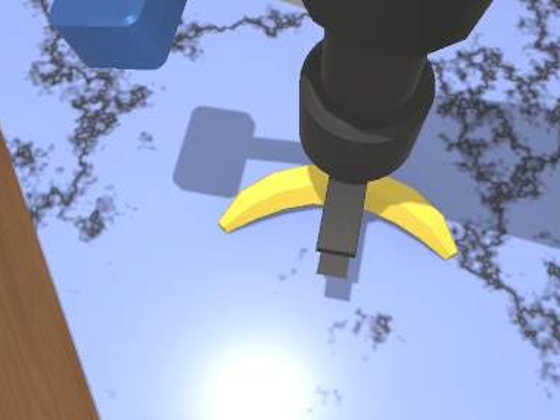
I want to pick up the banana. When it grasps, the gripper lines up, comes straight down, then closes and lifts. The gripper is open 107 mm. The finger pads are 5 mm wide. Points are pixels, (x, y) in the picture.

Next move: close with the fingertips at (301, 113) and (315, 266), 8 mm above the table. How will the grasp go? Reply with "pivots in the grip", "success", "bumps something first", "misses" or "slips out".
success
